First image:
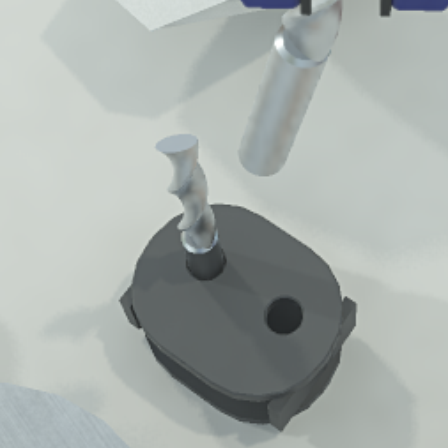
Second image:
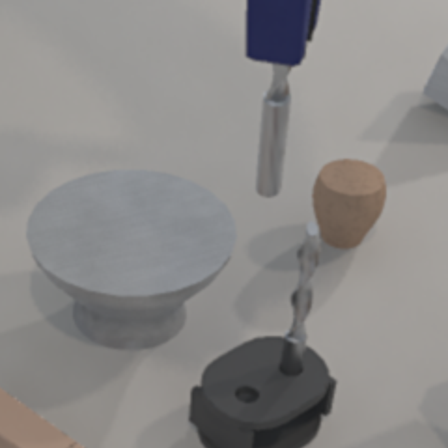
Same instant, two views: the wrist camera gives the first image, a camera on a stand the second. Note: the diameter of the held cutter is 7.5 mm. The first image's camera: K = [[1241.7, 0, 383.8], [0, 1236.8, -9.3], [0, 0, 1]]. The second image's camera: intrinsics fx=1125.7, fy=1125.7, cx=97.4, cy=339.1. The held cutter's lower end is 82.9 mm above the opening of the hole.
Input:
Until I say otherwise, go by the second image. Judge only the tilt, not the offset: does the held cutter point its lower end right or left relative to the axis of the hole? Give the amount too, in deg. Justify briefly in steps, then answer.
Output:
Lower end at (268, 189)
30 mm back along its center line: (275, 112)
If it were straight, that would be at (278, 98)
The difference has a component of 1.3 px left
At about 3.73 px/mm, that's 1.3 / 3.73 = 0.3 mm
Its top leans asin(0.3 / 30) = 1° that way, so its lower end points right
So: Right, 1°
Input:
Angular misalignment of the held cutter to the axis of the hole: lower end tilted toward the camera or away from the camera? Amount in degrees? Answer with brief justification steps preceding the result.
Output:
If it were straight, the held cutter would be seen about 56° from end-on
It's seen about 44° from end-on
Its top leans 56 - 44 = 12° toward the camera, so its lower end points away from the camera
So: Away, 12°
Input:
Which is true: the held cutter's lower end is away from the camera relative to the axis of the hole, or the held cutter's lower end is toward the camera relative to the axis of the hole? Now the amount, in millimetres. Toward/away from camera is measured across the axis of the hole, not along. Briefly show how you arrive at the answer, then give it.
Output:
The second image: lower end at (268, 189), hole at (246, 393)
The first image: lower end at (261, 156), hole at (284, 315)
Let g be the gap along the axis, d the offset away from the second image's camera, and s the offset to the right in the second image
s ≈ -0.9 mm
In the second image it looks 59.5 mm out along the axis: 0.71 g + 0.7 d = 59.5
In the first image it looks -0.8 mm across the axis (right is positive): -1.0 d = -0.8
Solving: g = 83.0 mm, d = 0.8 mm
So: Away, 0.8 mm
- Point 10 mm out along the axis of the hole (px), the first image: (282, 300)
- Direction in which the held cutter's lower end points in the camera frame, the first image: [-0.24, 0.53, 0.81]
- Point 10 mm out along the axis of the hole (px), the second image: (249, 372)
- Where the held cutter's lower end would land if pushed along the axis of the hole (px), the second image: (244, 391)
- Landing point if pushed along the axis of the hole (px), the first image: (280, 320)
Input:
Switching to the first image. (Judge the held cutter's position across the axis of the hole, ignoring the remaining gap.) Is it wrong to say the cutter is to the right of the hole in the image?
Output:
Yes
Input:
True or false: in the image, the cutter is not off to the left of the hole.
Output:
False
